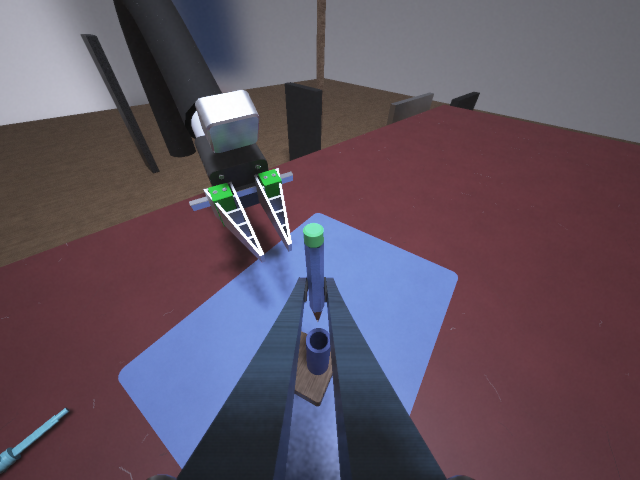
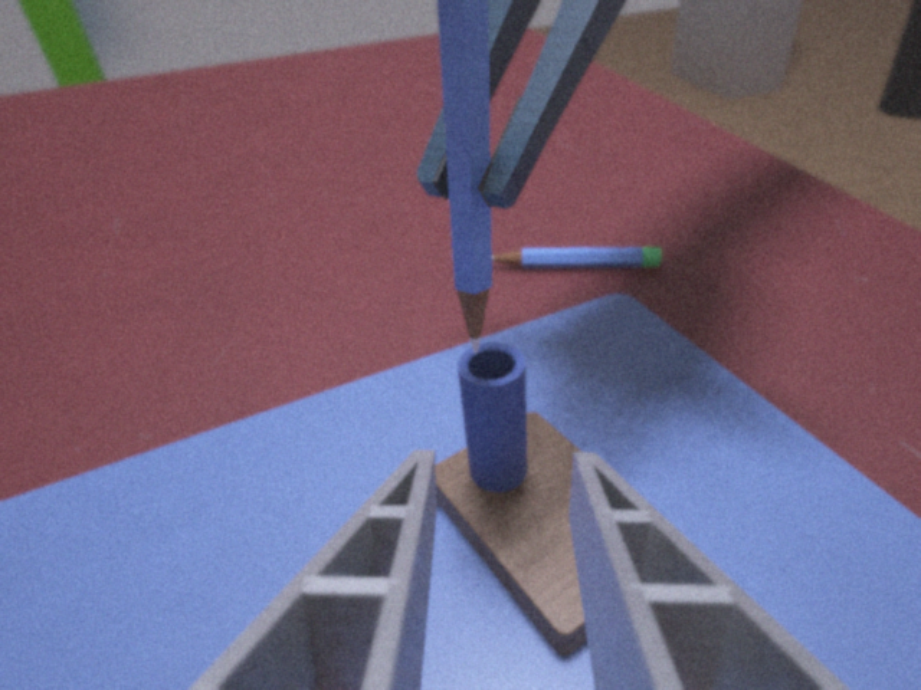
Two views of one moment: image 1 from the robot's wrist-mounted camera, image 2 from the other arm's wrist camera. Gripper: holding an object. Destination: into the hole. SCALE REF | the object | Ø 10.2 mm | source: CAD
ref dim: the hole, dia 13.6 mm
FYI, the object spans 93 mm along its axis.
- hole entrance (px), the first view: [318, 340]
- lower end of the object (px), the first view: [317, 321]
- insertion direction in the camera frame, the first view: [-0.02, 0.74, 0.68]
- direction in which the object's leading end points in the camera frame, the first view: [0.02, 0.73, 0.69]
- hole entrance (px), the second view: [491, 363]
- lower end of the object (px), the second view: [475, 351]
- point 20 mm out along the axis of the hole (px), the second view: [487, 305]
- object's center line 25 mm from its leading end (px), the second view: [472, 270]
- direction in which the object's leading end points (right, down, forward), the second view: [0.05, 0.78, 0.63]
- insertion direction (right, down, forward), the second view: [0.09, 0.78, 0.62]
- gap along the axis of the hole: 11.2 mm
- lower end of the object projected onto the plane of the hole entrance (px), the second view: [478, 383]
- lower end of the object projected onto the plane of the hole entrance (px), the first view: [317, 328]
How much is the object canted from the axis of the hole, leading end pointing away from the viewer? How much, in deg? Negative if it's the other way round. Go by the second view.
1
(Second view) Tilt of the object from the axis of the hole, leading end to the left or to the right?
left
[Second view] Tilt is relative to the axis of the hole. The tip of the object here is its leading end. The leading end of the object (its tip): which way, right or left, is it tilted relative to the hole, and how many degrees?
Left, 2°
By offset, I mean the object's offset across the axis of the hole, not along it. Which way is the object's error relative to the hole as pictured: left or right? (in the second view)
Left
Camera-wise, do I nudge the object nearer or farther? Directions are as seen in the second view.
farther
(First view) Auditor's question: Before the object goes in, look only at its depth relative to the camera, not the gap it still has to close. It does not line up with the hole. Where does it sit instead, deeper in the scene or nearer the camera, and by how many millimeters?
Deeper in the scene, 8.9 mm
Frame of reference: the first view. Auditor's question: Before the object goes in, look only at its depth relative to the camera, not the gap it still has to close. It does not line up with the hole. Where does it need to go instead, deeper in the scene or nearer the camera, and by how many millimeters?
Nearer the camera, 8.9 mm
